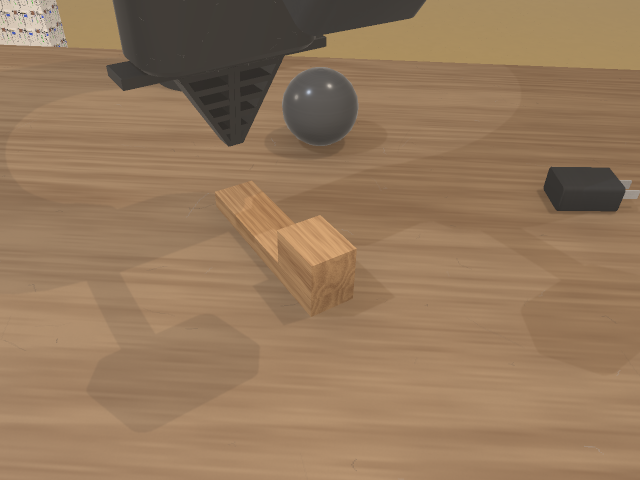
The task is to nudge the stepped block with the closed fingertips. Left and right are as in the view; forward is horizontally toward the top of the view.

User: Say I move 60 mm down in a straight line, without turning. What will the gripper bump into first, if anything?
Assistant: The stepped block
